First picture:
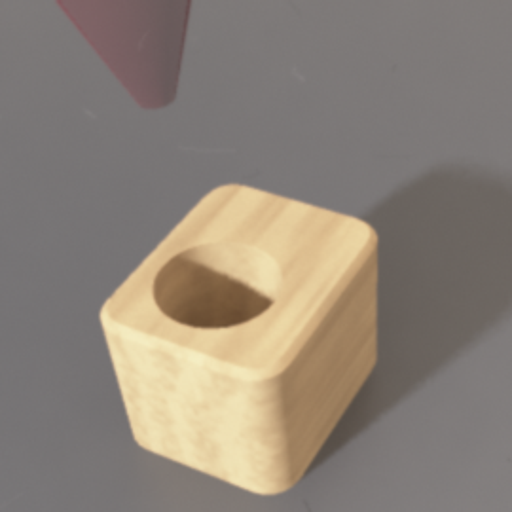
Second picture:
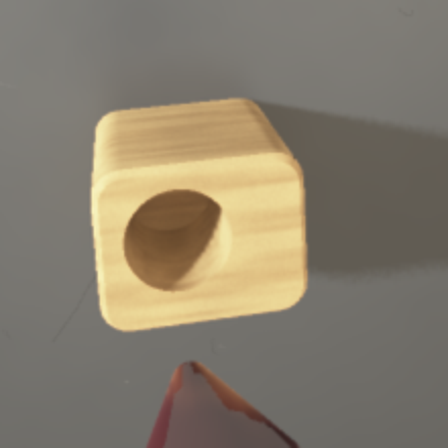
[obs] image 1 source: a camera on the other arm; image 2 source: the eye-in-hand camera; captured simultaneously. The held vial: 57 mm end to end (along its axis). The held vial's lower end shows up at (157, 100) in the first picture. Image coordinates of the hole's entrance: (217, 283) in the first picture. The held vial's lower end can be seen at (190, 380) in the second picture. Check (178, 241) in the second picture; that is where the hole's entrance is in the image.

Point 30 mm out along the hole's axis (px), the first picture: (198, 161)
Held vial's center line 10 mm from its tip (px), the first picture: (142, 44)
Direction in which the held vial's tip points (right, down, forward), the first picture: [0.13, 0.70, 0.70]
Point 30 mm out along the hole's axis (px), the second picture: (197, 339)
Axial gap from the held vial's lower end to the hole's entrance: 43.1 mm
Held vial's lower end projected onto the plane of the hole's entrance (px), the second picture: (165, 224)
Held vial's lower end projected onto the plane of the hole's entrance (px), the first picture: (190, 285)
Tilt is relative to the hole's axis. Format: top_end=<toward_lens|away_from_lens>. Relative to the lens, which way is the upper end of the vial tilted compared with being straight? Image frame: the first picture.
top_end=away_from_lens
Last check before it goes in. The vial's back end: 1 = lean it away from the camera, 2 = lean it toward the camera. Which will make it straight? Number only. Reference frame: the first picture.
2
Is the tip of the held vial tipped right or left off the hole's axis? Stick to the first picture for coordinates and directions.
Right
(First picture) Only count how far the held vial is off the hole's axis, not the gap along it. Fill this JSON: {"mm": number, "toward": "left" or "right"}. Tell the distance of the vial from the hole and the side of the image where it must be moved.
{"mm": 5.6, "toward": "right"}
